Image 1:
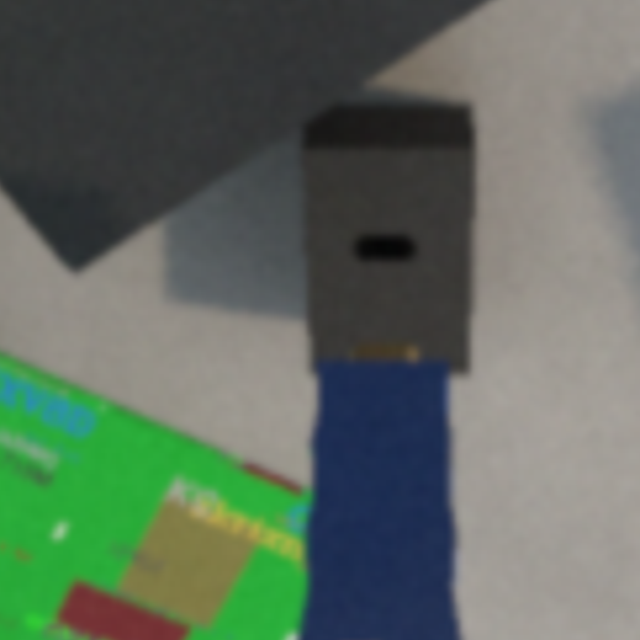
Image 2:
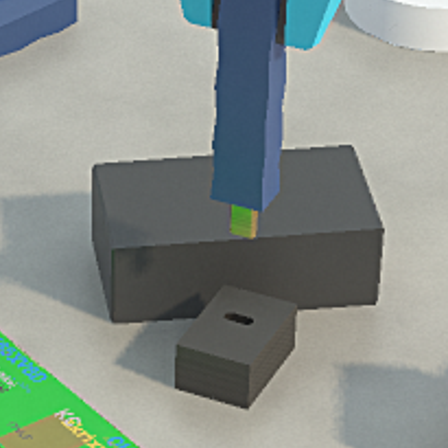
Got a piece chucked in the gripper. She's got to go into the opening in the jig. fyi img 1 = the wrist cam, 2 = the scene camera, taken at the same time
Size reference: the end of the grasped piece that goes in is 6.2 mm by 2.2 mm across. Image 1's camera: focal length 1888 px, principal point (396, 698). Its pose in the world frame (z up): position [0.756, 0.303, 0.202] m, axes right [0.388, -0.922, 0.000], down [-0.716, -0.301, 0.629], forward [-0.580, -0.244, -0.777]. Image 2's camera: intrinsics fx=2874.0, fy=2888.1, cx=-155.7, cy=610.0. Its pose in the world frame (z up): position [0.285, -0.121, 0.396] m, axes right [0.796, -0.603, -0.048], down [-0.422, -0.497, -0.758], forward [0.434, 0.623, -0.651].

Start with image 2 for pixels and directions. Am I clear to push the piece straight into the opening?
Yes. It's lined up and straight, so slide it straight in.
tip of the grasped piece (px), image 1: (383, 353)
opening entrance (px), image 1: (384, 248)
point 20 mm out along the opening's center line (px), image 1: (383, 338)
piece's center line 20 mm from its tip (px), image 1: (382, 461)
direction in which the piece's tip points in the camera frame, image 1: [0.00, -0.63, 0.78]
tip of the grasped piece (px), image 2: (243, 233)
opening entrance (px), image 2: (238, 318)
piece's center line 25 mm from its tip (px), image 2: (247, 136)
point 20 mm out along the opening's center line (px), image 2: (242, 245)
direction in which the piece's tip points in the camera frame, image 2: [0.05, 0.76, 0.65]
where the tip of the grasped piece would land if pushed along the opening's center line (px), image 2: (238, 318)
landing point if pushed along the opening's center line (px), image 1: (384, 248)
